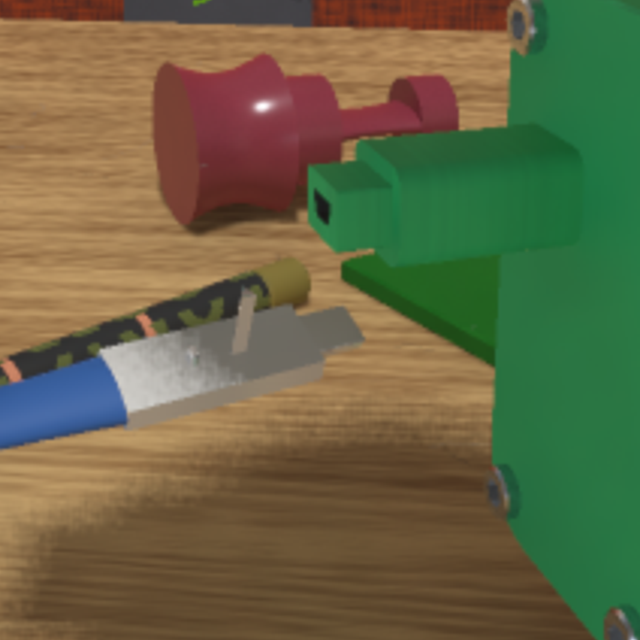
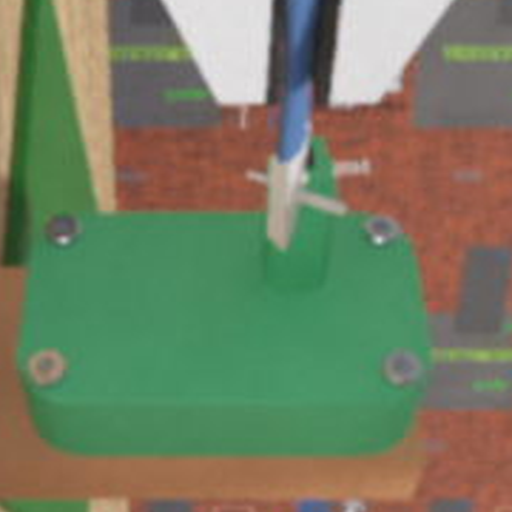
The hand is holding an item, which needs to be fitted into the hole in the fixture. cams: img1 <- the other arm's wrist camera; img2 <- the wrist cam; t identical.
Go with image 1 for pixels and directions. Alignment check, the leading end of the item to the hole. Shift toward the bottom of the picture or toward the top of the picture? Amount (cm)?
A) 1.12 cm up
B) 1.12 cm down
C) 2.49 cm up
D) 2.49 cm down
A
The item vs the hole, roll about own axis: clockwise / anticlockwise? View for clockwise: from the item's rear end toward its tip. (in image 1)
Clockwise
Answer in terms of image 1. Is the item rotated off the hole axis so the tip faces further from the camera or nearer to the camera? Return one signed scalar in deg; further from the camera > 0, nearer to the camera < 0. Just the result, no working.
8
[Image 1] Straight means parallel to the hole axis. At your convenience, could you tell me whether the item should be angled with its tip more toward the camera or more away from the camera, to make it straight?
Toward
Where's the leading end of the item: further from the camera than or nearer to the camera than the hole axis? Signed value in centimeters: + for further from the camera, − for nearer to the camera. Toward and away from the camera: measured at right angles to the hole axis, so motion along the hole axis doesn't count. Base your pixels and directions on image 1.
-1.45
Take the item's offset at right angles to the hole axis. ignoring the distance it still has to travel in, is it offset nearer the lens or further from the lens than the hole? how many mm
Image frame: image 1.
nearer the lens, 14.5 mm
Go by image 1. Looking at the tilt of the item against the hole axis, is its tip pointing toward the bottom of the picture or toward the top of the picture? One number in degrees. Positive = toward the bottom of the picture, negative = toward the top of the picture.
-5
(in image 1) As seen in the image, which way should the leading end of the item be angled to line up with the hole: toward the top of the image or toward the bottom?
bottom
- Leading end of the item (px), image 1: (353, 329)
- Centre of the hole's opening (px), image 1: (322, 208)
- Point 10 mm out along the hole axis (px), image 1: (222, 219)
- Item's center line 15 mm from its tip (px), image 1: (192, 369)
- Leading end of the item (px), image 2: (282, 235)
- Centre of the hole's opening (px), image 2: (305, 157)
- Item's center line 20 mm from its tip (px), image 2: (290, 150)
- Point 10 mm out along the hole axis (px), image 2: (310, 107)
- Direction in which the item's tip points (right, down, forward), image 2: [0.03, 0.49, 0.87]
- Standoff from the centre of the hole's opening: 0.32 cm
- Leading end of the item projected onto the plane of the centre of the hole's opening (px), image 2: (281, 250)
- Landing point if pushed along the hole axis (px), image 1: (387, 324)
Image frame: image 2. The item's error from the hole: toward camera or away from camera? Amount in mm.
Toward camera, 18.2 mm.
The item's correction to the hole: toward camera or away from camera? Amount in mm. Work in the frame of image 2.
Away from camera, 18.2 mm.
